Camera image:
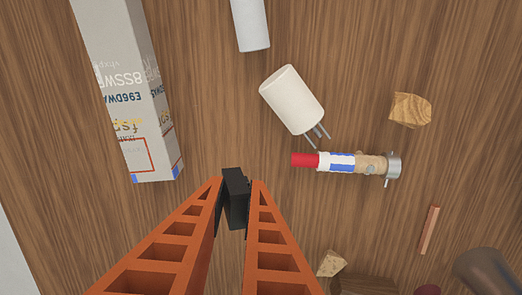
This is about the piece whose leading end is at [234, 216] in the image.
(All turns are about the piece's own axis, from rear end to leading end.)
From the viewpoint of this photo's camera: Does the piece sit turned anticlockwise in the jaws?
Yes
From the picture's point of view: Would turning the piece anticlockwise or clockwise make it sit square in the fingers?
Clockwise
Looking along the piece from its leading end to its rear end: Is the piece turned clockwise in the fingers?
Yes
